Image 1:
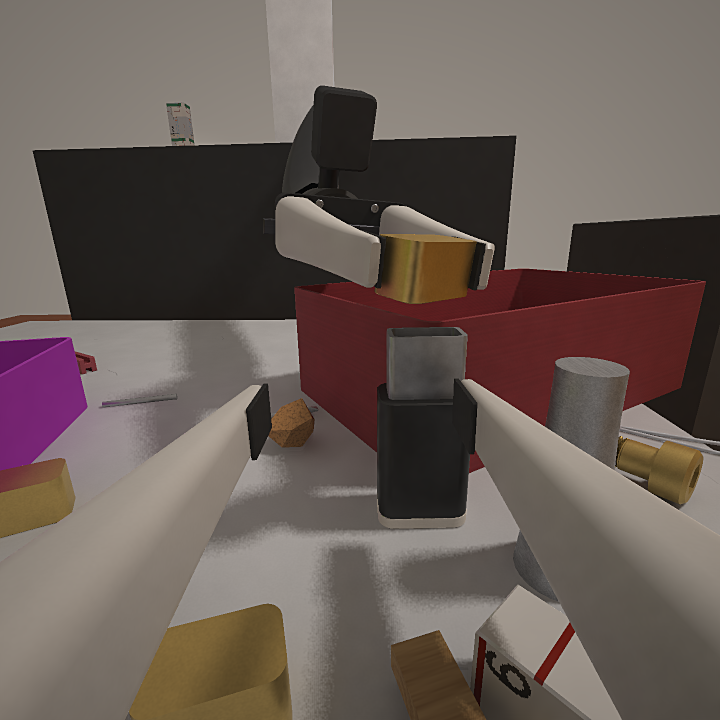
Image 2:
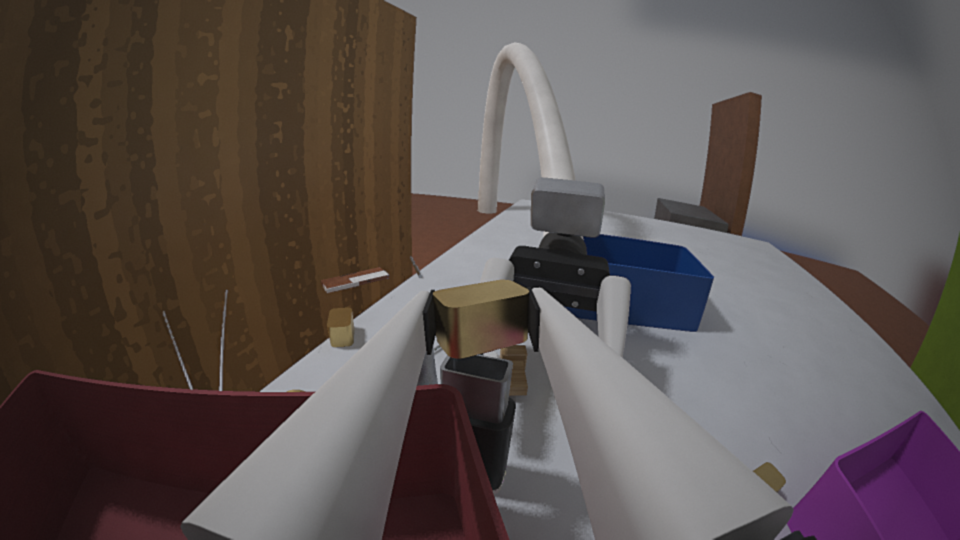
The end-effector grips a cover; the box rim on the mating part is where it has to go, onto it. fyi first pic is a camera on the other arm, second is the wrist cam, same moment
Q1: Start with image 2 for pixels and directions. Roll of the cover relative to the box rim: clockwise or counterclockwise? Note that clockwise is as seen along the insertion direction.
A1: Counterclockwise
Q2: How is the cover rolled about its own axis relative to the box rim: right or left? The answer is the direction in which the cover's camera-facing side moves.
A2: Right
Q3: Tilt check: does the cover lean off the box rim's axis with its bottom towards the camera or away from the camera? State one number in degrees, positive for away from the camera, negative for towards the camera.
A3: -6.3
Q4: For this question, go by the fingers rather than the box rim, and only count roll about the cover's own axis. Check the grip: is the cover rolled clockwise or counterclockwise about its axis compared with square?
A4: Counterclockwise
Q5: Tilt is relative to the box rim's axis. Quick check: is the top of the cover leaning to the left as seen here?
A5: Yes.
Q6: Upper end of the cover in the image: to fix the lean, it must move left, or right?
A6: right
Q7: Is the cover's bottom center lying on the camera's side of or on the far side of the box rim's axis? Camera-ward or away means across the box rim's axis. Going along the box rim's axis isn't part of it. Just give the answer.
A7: Camera's side
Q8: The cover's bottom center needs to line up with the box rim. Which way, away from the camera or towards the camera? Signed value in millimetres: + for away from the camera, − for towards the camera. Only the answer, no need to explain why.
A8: 1.5
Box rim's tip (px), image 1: (425, 331)
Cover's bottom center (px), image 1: (421, 294)
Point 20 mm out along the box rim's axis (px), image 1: (427, 277)
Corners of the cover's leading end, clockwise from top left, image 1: (368, 291), (429, 284), (471, 296), (411, 305)
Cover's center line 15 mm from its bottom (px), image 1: (427, 252)
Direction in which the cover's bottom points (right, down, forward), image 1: [-0.08, 0.92, 0.38]
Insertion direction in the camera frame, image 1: [0.02, 0.95, 0.30]
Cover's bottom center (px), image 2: (482, 339)
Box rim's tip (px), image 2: (476, 365)
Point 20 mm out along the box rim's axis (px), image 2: (478, 324)
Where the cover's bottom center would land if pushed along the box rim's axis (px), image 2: (480, 367)
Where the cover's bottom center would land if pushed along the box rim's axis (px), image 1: (420, 331)
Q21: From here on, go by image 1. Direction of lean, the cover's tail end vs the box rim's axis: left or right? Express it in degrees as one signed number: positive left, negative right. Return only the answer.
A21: -6.4
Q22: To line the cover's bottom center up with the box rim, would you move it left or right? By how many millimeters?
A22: Right, 2.0 mm
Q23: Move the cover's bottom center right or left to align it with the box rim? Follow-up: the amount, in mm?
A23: Right, 2.0 mm
